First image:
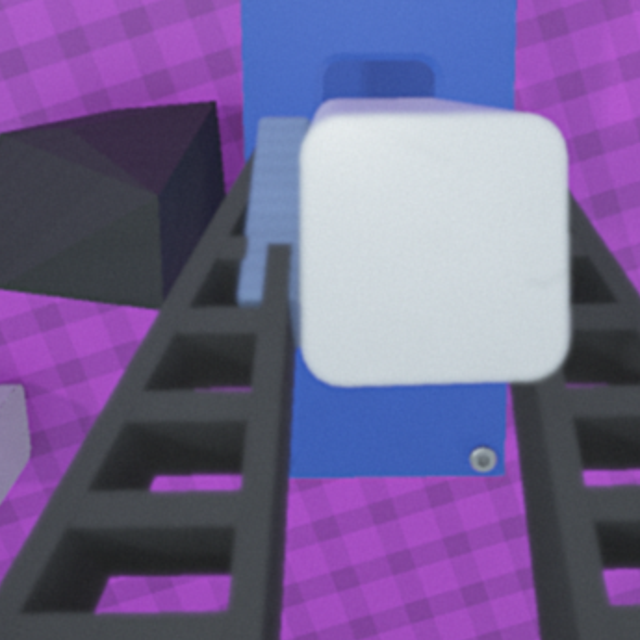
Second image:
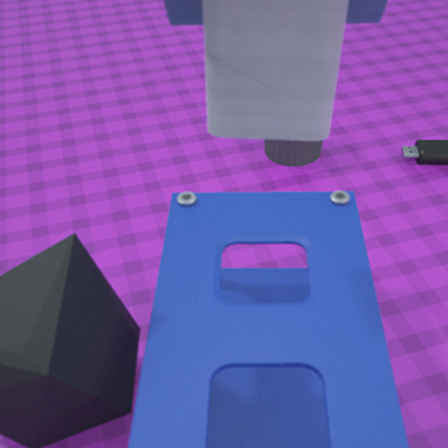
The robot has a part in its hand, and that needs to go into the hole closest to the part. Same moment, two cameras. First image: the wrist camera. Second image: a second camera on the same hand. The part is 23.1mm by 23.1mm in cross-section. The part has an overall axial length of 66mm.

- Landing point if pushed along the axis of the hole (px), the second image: [265, 267]
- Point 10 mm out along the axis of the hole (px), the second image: [265, 239]
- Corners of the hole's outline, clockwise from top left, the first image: [322, 61], [435, 60], [434, 170], [323, 171]
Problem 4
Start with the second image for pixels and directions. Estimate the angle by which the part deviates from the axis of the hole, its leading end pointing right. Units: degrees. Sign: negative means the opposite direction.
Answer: -2
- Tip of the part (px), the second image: [267, 119]
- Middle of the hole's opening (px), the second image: [264, 268]
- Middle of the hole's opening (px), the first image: [379, 116]
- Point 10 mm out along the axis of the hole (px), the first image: [380, 127]
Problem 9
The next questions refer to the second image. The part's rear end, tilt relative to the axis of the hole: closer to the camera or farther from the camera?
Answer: Farther
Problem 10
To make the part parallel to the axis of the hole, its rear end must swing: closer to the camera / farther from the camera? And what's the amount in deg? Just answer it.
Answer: 10° closer
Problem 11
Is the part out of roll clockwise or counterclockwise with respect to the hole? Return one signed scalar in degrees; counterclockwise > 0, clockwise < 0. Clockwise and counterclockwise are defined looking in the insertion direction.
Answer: 0
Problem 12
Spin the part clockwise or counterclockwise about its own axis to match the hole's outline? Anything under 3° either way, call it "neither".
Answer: neither
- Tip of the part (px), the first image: [384, 167]
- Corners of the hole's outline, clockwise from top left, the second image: [222, 239], [305, 238], [311, 300], [218, 301]
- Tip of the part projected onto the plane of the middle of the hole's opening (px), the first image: [379, 116]
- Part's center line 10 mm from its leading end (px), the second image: [270, 60]
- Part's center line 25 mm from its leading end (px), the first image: [396, 187]
